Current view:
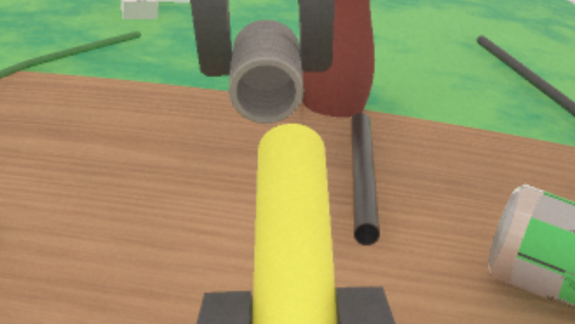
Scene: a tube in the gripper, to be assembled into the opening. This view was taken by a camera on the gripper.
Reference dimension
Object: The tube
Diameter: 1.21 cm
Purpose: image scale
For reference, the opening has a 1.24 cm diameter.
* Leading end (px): (291, 151)
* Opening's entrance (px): (266, 91)
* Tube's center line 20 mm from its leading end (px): (292, 223)
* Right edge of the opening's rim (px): (295, 91)
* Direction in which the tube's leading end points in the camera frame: [0.00, -0.72, 0.69]
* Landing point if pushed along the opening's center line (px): (288, 91)
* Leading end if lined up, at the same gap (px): (266, 152)
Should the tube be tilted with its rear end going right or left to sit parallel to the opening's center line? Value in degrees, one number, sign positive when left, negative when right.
-1
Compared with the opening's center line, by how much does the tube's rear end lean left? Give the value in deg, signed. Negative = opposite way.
+1
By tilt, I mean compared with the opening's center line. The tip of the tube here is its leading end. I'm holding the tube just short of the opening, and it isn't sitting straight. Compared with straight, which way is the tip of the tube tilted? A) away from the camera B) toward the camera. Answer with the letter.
B
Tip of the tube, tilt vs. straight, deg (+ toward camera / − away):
5°
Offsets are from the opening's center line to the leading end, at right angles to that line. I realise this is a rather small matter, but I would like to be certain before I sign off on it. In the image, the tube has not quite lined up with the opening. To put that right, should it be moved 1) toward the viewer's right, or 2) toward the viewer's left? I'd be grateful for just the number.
2
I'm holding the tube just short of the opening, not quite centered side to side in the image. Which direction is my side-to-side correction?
Leftward.
